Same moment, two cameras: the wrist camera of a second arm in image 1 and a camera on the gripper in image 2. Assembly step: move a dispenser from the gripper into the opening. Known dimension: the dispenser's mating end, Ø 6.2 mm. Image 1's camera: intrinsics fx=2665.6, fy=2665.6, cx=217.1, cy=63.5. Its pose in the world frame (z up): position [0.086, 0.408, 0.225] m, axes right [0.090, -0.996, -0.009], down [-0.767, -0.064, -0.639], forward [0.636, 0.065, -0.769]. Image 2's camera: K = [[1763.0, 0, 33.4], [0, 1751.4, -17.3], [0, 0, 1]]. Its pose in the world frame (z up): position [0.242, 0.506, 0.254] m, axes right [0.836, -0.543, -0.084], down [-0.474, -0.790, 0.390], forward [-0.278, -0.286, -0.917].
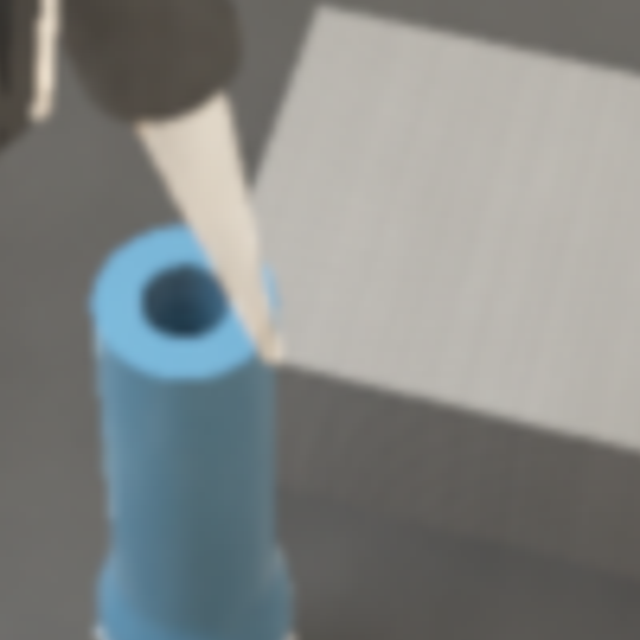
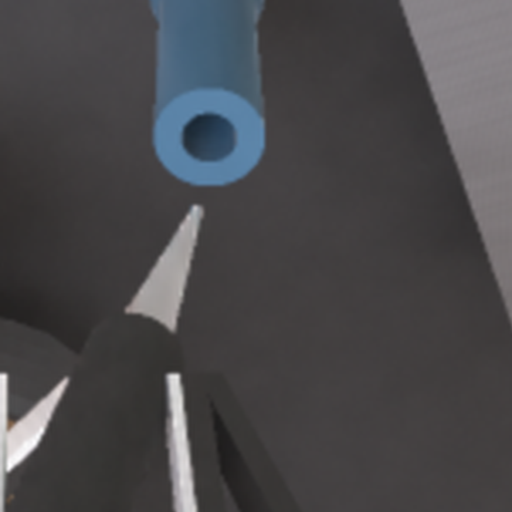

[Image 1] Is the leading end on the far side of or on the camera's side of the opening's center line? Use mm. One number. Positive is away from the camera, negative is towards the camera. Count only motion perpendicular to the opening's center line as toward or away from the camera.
-6.2

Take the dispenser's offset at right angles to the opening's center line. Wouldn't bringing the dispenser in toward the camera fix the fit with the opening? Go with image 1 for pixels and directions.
No

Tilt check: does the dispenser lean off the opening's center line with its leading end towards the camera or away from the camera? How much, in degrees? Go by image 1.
away, 4.3°

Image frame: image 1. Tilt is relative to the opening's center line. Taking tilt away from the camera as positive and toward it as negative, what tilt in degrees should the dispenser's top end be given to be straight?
+4.3°

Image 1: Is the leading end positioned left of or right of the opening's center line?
right

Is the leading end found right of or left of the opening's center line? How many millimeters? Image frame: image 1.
right, 6.0 mm

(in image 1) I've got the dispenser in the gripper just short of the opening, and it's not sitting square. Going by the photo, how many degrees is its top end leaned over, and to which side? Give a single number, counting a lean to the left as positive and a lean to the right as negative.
10.7°

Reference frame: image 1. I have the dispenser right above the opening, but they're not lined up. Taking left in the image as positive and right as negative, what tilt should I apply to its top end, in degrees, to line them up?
-10.7°

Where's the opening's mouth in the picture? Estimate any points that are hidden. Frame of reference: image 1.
[185, 301]

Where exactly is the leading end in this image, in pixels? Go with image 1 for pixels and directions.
[271, 354]

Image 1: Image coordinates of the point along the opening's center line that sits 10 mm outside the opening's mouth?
[182, 217]

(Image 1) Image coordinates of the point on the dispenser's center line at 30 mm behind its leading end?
[181, 113]

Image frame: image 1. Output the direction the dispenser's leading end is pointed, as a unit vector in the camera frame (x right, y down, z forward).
[0.19, 0.57, 0.80]

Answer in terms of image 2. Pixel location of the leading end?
[196, 210]

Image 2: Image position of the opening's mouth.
[209, 137]

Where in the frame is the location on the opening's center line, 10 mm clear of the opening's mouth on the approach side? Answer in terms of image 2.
[209, 179]

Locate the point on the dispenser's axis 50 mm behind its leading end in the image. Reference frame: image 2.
[105, 428]

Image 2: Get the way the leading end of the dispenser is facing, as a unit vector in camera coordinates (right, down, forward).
[0.25, -0.28, 0.92]

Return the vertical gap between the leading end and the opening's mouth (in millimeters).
2.4 mm

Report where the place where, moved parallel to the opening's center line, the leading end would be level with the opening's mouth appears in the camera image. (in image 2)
[196, 200]

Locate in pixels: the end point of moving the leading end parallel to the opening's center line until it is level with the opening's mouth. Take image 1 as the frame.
[271, 374]
